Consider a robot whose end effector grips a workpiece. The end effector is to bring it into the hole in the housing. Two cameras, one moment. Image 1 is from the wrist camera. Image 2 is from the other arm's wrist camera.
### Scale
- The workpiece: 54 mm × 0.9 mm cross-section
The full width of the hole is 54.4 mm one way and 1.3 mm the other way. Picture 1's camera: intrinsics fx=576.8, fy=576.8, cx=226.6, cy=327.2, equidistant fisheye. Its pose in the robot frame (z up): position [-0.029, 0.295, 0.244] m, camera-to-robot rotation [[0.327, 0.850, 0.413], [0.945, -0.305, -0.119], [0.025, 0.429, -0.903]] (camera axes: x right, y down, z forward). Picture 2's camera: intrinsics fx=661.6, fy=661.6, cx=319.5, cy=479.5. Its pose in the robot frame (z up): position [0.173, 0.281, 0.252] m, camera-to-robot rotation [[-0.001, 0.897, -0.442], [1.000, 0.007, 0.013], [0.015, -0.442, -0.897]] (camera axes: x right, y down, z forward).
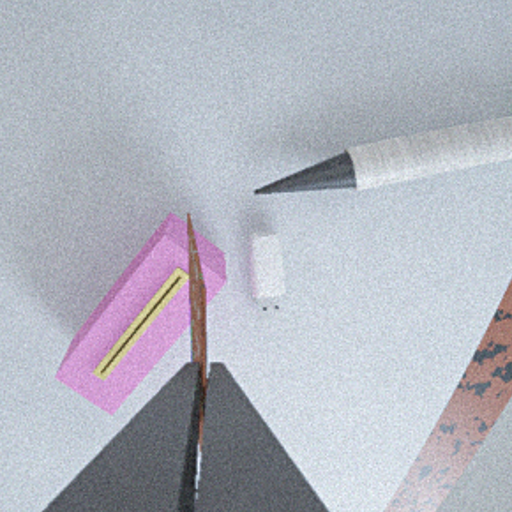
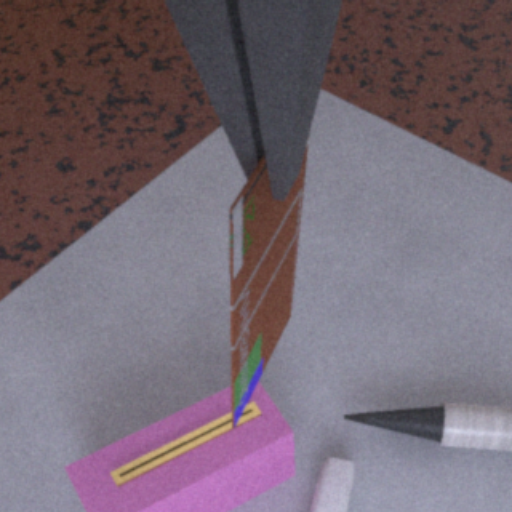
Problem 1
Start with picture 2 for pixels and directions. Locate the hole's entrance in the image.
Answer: (187,442)

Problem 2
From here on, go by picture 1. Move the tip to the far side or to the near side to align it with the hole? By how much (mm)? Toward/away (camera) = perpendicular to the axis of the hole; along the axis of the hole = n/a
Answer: far side, 28.5 mm

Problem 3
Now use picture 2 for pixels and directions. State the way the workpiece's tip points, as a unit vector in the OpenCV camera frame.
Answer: [-0.11, 0.49, 0.87]

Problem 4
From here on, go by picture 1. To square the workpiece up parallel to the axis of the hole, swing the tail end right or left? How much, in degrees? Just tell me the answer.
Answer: left, 3 degrees

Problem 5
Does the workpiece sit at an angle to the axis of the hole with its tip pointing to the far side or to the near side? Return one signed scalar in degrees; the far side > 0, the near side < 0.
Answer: 5

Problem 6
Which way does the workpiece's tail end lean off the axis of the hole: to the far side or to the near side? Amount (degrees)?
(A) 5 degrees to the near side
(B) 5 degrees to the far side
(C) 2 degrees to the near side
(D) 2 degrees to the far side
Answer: A

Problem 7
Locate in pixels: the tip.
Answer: (190,291)

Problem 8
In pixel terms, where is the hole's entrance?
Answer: (138,327)

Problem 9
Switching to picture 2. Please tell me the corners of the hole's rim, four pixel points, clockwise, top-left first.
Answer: (121,473), (249,409), (250,412), (122,476)

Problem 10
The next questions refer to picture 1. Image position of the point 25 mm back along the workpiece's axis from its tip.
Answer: (193,316)

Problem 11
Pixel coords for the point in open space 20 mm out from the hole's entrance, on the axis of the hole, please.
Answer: (132,350)

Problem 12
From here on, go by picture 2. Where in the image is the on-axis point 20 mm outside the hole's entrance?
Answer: (178,413)

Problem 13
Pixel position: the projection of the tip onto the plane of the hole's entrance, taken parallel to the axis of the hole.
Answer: (266,406)

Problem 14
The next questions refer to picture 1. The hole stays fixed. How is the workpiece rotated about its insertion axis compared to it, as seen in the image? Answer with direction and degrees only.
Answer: counterclockwise 39 degrees

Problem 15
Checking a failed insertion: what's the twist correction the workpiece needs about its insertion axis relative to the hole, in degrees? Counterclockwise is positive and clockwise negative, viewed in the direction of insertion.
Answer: -39°

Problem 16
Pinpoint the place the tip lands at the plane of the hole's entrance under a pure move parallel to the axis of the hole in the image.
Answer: (192,268)

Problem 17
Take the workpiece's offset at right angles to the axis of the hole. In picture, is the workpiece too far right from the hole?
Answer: Yes

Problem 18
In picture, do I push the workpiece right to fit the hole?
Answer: No

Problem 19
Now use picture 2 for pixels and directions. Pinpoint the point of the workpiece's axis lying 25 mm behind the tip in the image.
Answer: (265,319)

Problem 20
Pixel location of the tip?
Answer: (263,369)

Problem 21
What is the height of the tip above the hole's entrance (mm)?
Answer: 23.8 mm

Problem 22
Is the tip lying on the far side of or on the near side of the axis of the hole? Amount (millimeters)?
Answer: far side, 8.6 mm
